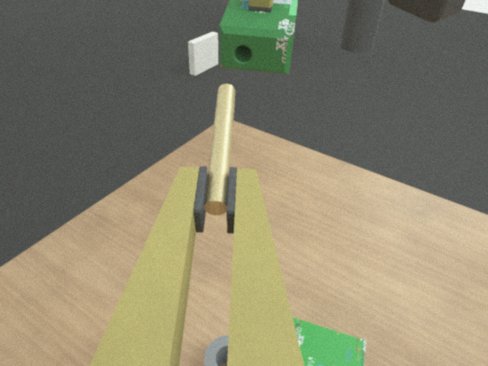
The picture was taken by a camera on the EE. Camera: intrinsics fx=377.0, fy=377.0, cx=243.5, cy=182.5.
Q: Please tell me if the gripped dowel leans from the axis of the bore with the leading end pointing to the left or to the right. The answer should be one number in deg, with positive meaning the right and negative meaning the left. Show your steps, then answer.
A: Leading end at (226, 91)
50 mm back along its center line: (217, 192)
If it were straight, that would be at (197, 189)
The difference has a component of 19.5 px to the right
At about 3.53 px/mm, that's 19.5 / 3.53 = 5.5 mm
Its rear end leans asin(5.5 / 50) = 6° that way, so its leading end points to the left
Answer: -6
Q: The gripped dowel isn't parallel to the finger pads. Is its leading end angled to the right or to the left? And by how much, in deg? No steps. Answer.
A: 0 deg
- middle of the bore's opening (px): (242, 54)
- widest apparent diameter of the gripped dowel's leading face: 17 px
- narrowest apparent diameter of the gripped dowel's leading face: 15 px
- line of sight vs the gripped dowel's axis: 34 deg
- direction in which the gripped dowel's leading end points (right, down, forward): [0.02, -0.74, 0.67]
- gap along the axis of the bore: 27.3 mm
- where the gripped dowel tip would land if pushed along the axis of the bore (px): (237, 55)
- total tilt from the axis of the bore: 6 deg
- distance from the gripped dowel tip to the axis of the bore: 2.4 mm
